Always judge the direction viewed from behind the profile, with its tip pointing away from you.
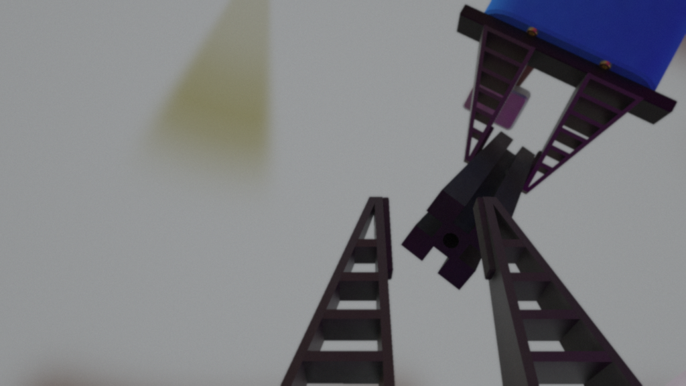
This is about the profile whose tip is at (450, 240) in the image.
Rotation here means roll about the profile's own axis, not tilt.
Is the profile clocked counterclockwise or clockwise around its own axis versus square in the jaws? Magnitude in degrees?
7.8 deg counterclockwise
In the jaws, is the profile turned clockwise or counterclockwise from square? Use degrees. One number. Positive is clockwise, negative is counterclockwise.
-7.8
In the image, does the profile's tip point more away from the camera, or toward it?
toward
